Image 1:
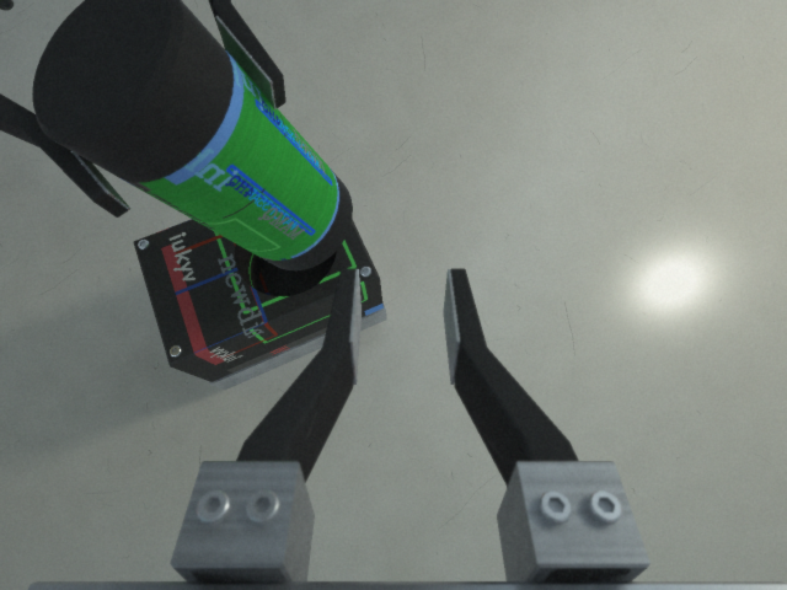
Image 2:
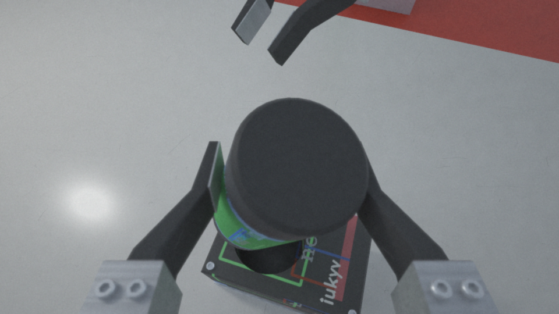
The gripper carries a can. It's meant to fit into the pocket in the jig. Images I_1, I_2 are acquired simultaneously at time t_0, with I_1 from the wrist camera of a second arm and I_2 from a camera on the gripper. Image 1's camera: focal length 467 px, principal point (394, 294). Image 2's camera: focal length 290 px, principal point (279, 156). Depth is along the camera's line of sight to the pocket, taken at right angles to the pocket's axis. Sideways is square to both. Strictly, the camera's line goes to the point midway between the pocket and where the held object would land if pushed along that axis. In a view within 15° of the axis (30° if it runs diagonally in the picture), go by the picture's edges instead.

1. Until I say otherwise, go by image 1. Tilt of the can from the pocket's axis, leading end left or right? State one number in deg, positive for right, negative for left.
17
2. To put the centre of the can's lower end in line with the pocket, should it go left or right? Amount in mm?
left, 14.3 mm
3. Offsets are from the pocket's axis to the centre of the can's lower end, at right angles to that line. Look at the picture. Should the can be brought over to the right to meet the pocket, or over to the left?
left
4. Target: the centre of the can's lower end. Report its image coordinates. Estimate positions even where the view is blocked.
(305, 220)
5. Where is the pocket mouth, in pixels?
(285, 248)
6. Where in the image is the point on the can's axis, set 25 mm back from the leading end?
(275, 197)
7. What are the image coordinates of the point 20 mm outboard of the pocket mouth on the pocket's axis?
(276, 231)
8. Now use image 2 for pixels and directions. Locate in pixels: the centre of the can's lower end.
(250, 211)
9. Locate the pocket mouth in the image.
(269, 235)
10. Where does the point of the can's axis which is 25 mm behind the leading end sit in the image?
(257, 204)
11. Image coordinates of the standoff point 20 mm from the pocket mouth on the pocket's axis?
(268, 228)
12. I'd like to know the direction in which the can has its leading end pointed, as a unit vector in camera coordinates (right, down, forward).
[-0.27, 0.33, 0.90]
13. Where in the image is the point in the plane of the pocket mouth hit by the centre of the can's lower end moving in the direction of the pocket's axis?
(253, 223)
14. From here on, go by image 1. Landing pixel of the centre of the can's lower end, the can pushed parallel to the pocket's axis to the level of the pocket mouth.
(315, 245)
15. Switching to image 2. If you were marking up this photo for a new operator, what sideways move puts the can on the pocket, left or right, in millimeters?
Right, 10.2 mm
